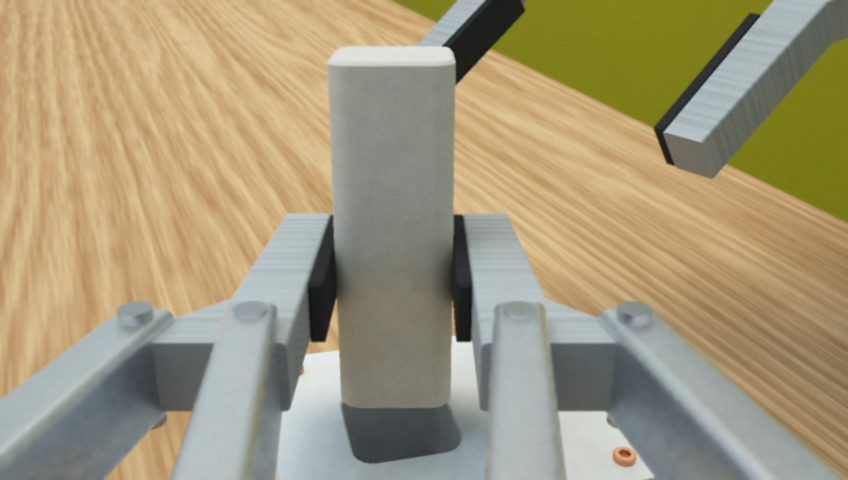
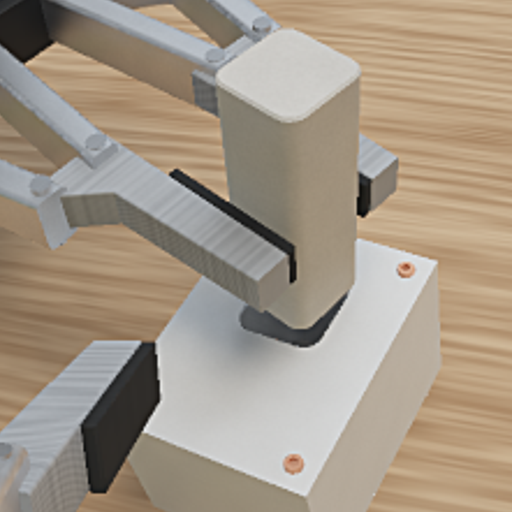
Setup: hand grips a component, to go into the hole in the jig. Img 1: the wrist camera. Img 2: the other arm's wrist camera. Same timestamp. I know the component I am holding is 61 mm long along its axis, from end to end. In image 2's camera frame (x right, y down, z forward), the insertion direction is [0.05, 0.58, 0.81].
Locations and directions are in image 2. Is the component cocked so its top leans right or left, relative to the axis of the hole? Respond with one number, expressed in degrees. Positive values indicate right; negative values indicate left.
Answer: 5.1

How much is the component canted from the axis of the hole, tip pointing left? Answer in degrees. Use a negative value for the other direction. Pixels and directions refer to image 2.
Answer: 5.1

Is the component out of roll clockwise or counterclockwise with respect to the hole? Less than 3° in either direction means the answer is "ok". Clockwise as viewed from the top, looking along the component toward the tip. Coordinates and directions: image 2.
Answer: clockwise

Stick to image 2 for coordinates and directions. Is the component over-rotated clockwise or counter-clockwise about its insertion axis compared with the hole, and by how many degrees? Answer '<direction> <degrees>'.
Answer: clockwise 13.9

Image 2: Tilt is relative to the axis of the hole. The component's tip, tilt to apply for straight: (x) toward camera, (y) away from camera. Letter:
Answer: x

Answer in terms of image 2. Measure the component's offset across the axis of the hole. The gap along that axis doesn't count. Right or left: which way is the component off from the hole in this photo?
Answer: It's off to the right.

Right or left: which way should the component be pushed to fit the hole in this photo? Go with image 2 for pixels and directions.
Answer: It should be pushed to the left.

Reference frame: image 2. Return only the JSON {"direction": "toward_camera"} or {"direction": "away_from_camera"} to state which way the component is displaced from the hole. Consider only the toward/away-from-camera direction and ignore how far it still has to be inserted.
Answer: {"direction": "toward_camera"}

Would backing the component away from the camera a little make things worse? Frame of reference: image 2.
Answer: No

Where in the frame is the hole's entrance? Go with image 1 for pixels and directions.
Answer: [399, 420]

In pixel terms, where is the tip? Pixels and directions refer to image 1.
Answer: [397, 380]

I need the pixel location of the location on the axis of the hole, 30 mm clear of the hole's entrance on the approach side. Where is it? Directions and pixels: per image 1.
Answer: [400, 285]

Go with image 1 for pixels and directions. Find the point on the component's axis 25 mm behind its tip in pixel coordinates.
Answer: [395, 258]

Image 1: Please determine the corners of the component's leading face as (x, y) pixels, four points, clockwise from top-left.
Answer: [351, 356], [445, 356], [448, 407], [342, 407]

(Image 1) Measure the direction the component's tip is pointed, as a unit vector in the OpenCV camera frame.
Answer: [0.00, 0.94, 0.35]

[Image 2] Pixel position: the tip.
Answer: [297, 283]

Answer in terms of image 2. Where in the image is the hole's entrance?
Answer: [293, 304]

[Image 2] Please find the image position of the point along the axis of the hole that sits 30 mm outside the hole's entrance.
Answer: [274, 210]

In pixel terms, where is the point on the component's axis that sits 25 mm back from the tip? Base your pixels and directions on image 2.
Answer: [294, 208]

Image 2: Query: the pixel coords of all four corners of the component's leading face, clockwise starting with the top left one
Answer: [237, 288], [294, 237], [358, 279], [301, 333]

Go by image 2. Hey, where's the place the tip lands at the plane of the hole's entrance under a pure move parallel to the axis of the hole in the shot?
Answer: [302, 306]

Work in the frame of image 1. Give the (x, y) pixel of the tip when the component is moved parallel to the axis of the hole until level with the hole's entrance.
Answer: [396, 413]
